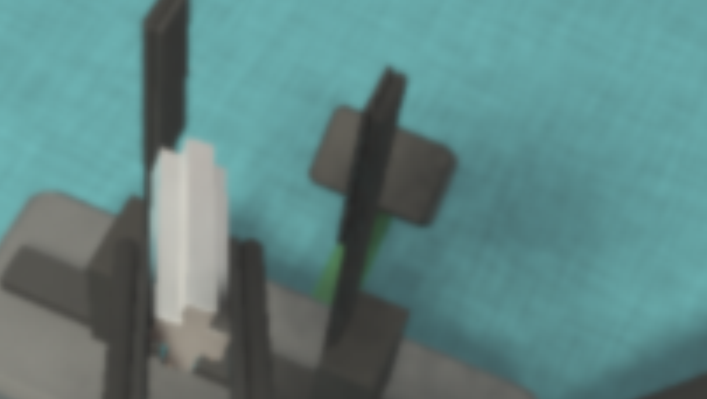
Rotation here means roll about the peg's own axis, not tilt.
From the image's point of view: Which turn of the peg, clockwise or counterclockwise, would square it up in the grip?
Counterclockwise
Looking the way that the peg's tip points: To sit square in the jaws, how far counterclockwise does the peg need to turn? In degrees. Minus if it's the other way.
19
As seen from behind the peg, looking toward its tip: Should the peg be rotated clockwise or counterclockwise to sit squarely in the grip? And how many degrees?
19° counterclockwise
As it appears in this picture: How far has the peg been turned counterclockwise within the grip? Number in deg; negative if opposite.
-19
